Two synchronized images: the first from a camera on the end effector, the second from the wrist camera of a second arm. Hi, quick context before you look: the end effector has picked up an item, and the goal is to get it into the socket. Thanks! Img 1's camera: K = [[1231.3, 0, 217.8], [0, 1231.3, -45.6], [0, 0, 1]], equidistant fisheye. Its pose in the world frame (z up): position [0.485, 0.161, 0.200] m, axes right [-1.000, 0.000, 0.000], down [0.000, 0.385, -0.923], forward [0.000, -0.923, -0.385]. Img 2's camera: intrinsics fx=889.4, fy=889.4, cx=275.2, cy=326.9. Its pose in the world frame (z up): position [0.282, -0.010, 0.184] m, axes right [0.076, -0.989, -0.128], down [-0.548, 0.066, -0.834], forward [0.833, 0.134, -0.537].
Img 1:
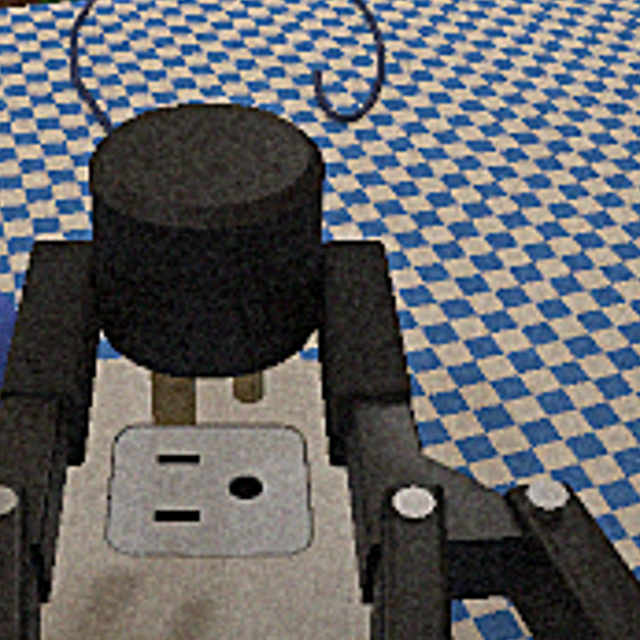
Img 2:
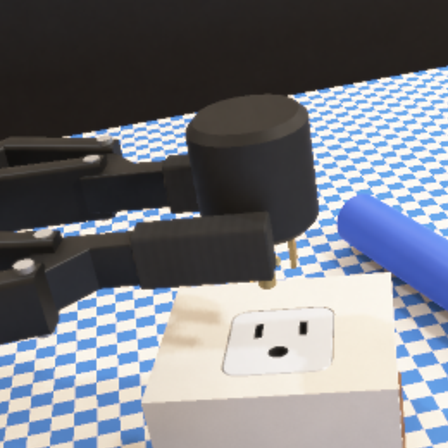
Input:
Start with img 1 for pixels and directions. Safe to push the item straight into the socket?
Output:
Yes. It's lined up and straight, so push it straight in.
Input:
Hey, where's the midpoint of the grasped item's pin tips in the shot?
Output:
(209,395)
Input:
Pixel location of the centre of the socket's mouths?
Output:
(209,487)
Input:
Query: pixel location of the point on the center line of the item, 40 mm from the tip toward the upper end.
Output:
(206,178)
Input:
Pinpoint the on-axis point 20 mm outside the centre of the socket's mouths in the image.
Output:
(209,400)
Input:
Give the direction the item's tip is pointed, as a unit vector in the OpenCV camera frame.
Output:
[0.01, 0.92, 0.39]
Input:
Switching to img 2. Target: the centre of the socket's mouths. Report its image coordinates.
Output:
(279,339)
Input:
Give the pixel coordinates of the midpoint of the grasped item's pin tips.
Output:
(269,274)
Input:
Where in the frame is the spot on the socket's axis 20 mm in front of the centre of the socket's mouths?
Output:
(270,277)
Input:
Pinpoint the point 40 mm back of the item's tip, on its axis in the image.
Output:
(248,131)
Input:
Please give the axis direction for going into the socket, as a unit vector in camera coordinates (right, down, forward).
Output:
[0.13, 0.83, 0.54]
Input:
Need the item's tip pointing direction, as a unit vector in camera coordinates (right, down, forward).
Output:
[0.13, 0.84, 0.53]
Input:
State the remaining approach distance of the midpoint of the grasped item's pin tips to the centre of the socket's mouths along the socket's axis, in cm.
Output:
2.1 cm
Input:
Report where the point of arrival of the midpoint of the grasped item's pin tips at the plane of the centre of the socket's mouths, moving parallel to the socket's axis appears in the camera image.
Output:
(279,340)
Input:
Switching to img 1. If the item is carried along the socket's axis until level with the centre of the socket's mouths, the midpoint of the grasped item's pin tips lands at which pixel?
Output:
(210,487)
